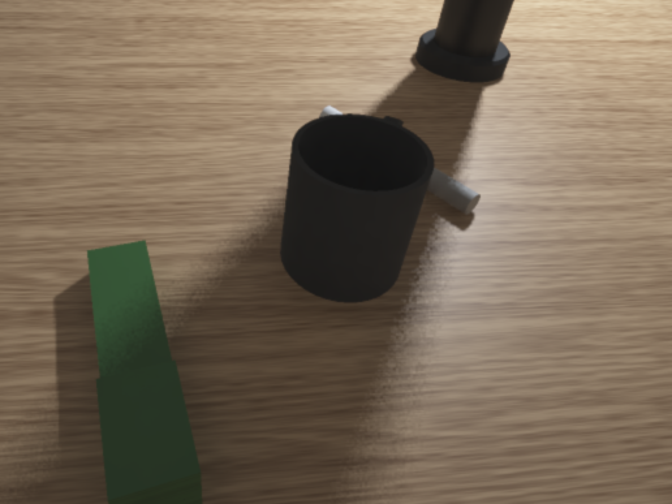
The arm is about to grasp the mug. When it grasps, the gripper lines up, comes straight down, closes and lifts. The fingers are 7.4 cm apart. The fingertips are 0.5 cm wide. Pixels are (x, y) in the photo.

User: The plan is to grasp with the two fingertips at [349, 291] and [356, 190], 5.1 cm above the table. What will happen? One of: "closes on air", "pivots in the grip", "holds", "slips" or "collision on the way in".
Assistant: holds
